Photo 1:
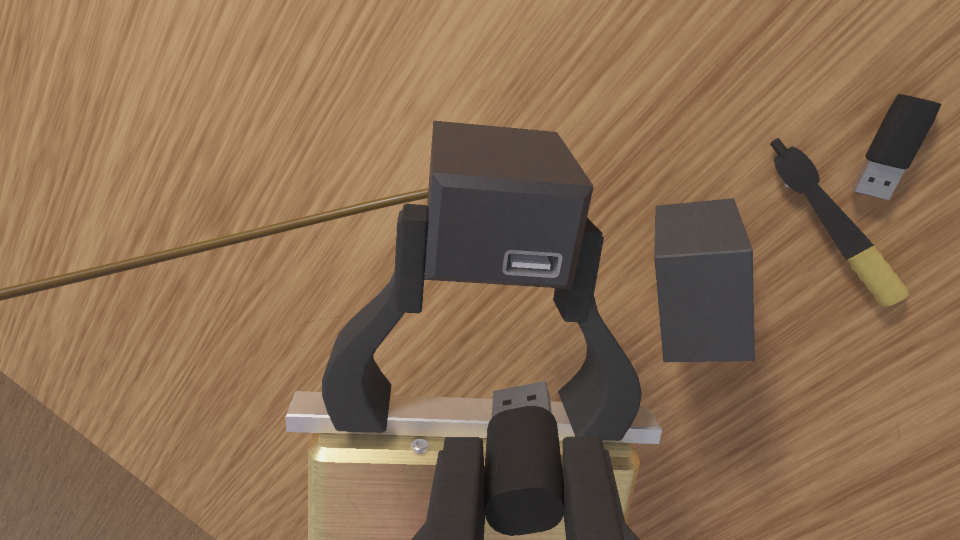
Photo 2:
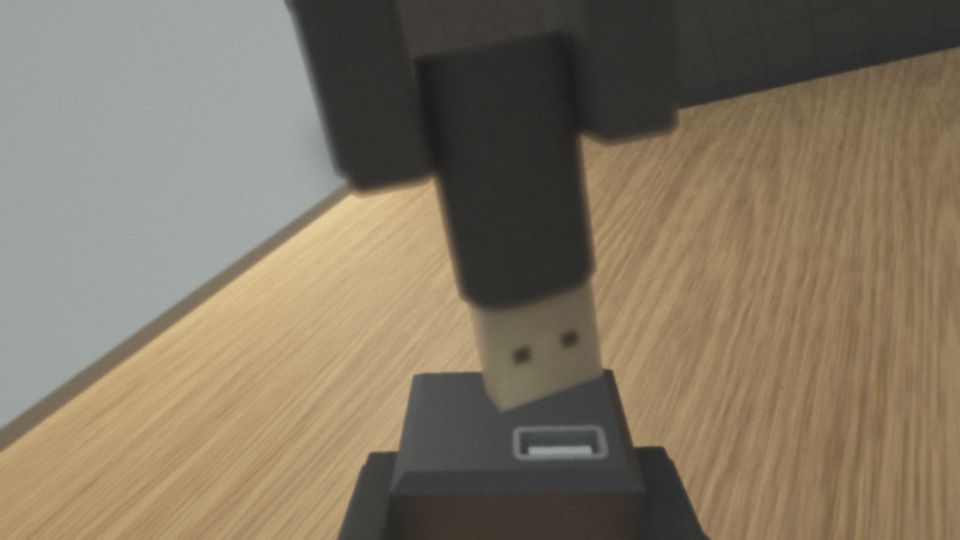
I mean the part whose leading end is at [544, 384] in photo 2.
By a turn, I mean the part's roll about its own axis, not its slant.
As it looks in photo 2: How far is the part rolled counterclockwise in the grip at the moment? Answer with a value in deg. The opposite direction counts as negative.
12.1
